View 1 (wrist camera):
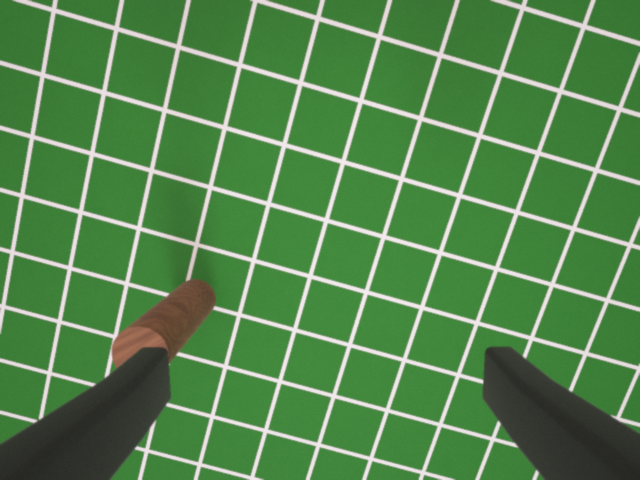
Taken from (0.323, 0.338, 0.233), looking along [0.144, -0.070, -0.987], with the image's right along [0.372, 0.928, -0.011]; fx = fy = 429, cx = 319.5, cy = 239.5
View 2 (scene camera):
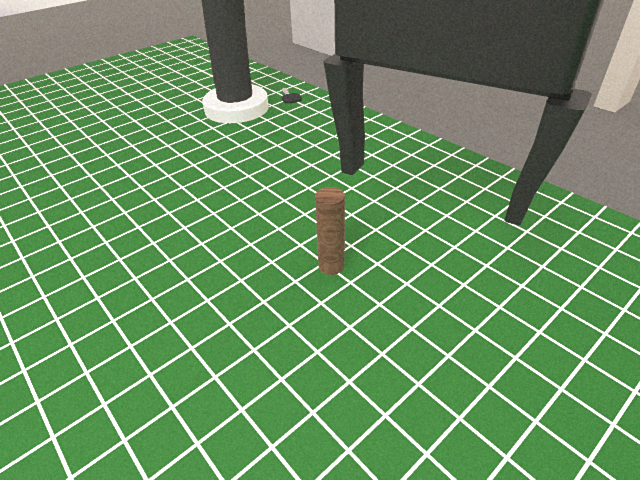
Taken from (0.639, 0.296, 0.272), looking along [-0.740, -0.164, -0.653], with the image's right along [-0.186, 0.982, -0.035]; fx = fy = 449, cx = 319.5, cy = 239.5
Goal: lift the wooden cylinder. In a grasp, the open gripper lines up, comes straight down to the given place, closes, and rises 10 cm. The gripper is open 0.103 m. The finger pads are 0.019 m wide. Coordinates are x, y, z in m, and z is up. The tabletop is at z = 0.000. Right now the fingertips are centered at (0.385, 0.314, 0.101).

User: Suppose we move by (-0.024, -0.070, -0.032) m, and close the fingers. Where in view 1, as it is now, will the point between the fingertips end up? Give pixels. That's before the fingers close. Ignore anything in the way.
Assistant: (143, 345)

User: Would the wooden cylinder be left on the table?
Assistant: No
